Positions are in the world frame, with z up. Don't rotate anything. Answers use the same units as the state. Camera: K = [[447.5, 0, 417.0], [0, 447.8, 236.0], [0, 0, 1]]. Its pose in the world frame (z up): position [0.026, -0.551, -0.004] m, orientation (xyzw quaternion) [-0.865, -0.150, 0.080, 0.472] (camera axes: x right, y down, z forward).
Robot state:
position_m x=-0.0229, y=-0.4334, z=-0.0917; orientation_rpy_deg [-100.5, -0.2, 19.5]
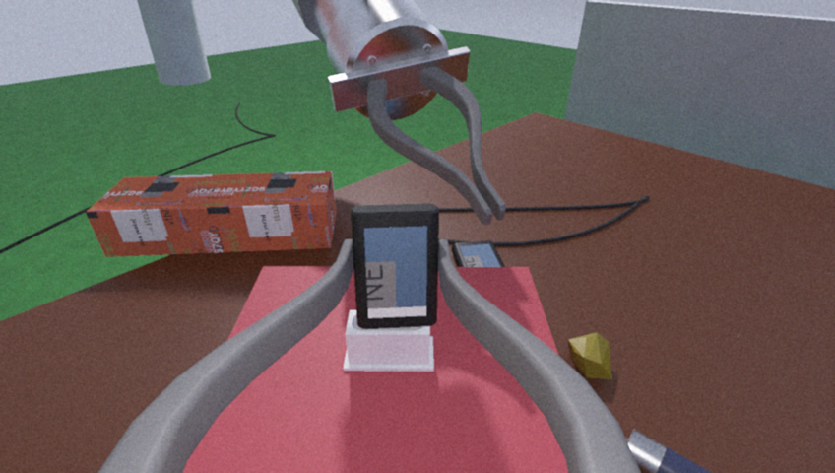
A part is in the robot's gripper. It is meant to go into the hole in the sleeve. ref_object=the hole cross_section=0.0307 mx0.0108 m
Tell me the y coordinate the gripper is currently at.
-0.4334 m
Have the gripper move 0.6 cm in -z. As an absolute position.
x=-0.0229, y=-0.4334, z=-0.0977
